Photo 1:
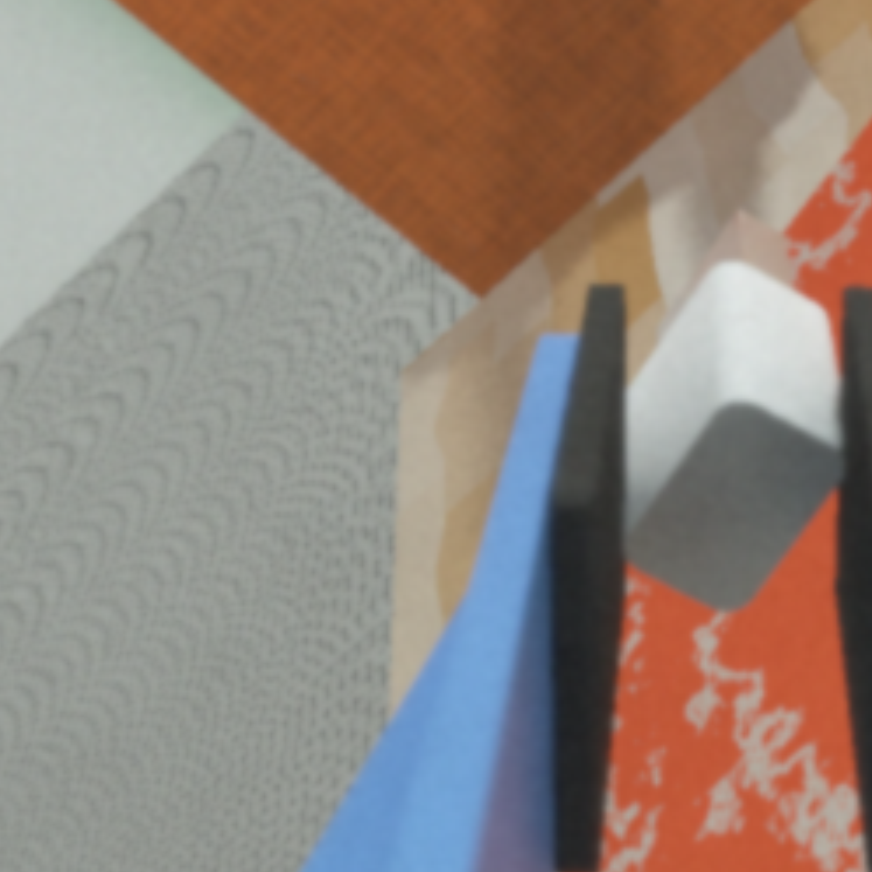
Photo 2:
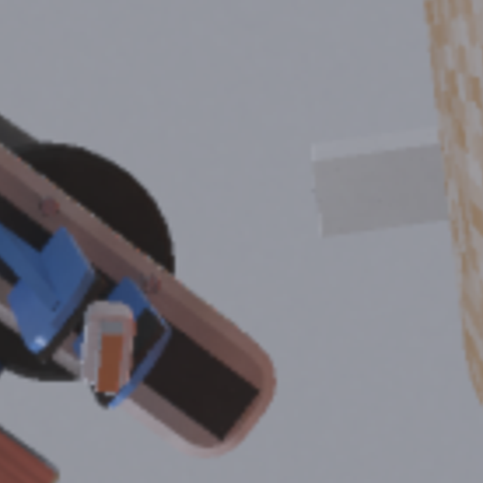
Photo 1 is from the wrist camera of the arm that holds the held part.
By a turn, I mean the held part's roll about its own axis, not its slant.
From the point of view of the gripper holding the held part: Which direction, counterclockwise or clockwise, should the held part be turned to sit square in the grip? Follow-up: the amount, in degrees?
32° counterclockwise
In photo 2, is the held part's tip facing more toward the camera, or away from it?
Toward
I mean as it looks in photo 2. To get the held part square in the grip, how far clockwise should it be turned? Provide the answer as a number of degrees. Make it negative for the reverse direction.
+32
